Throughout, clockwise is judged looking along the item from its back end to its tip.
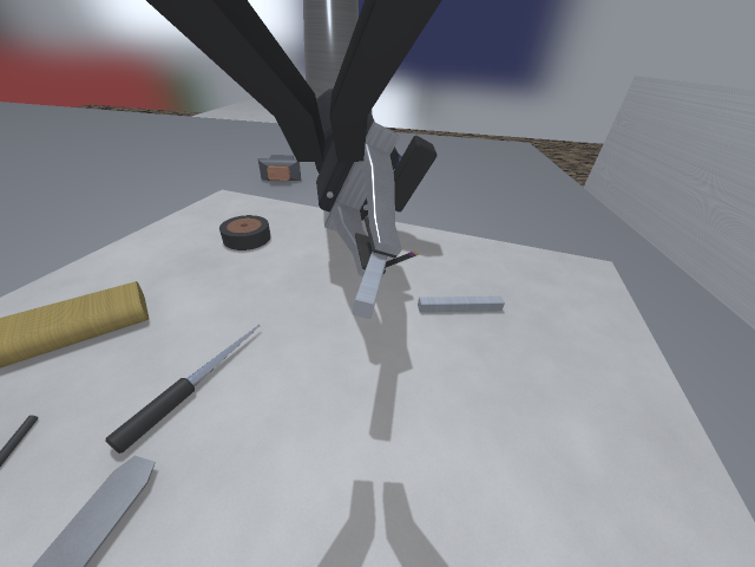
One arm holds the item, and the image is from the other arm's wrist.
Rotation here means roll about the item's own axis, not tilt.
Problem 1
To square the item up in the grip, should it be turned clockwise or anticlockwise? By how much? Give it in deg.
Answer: Anticlockwise, 17.6°

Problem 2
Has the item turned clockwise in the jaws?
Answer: Yes
